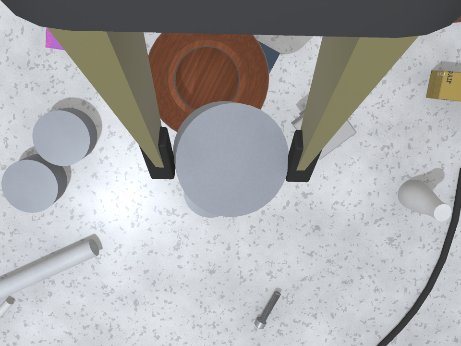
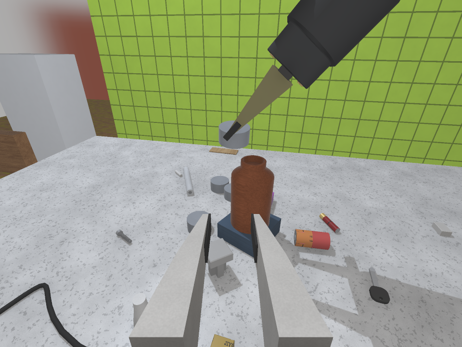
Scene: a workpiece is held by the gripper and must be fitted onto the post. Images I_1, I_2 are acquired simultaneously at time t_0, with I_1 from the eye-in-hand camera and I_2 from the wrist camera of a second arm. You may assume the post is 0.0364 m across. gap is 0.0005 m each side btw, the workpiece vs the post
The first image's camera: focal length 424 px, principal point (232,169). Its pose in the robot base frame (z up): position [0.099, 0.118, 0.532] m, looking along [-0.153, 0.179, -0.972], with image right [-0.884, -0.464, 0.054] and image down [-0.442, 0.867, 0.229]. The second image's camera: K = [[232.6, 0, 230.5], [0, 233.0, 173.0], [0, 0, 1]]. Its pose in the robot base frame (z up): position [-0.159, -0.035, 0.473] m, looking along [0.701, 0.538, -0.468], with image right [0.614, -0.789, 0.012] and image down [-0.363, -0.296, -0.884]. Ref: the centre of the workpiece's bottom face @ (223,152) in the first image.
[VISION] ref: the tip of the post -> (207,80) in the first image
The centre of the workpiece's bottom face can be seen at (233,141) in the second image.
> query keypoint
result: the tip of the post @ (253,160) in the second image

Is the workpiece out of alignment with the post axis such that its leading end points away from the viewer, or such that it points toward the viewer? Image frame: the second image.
away
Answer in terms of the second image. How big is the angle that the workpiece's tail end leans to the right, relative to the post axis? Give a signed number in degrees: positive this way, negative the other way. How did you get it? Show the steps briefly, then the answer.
Leading end at (233,141)
10 mm back along its center line: (234,134)
If it were straight, that would be at (234,134)
The difference has a component of 0.2 px to the right
At about 0.75 px/mm, that's 0.2 / 0.75 = 0.3 mm
Its tail end leans asin(0.3 / 10) = 2° that way, so its leading end points to the left
So: 2
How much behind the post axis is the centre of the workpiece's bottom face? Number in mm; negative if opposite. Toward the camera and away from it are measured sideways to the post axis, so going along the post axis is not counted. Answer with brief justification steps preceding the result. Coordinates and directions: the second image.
Leading end at (233,141), post at (253,160)
Gap along the axis ≈ 27.8 mm
Pushed straight on, it lands at (233,160)
Its miss has a component of 1.0 px toward the viewer
Scale that way ≈ 0.3 px/mm
Offset = 1.0 / 0.3 = 3.3 mm
So: -3.3
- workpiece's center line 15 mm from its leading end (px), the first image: (230,158)
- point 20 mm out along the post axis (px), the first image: (207,81)
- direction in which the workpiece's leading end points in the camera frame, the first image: [-0.18, -0.19, 0.97]
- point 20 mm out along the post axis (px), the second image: (254,146)
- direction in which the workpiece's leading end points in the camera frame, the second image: [-0.03, 0.82, 0.58]
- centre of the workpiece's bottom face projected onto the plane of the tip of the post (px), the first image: (221,141)
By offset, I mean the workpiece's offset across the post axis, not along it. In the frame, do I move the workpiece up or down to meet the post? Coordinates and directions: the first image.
up
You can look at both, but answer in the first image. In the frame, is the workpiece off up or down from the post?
down
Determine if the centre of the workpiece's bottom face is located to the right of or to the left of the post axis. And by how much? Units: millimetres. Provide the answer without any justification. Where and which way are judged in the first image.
6.5 mm right
